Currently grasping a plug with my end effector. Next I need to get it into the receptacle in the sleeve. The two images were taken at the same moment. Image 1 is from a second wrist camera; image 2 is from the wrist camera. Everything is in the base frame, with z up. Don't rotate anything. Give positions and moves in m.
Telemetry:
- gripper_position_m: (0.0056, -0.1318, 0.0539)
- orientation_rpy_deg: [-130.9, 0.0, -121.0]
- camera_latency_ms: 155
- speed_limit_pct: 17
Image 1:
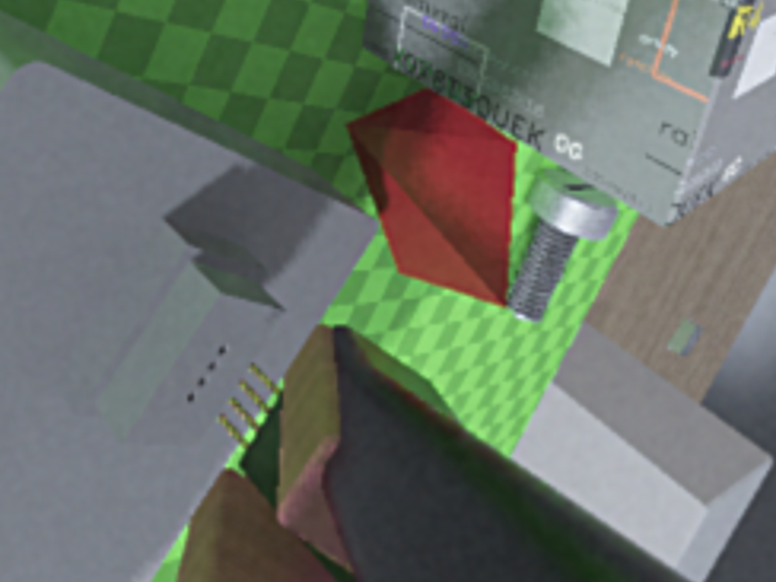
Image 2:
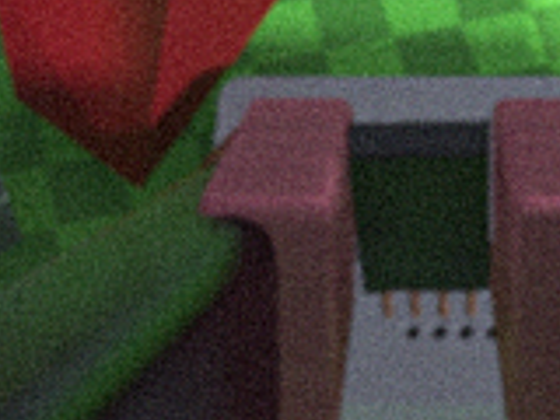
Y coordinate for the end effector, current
-0.1318
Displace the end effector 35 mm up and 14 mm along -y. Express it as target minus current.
(0.0000, -0.0140, 0.0350)
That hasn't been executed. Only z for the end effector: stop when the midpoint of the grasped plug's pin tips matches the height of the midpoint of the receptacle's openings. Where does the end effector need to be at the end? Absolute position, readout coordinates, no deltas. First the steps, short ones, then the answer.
Now at (0.0056, -0.1318, 0.0539)
Move by (0.0000, 0.0000, -0.0064)
x: 0.0056 + 0.0000 = 0.0056
y: -0.1318 + 0.0000 = -0.1318
z: 0.0539 - 0.0064 = 0.0475
Final answer: (0.0056, -0.1318, 0.0475)
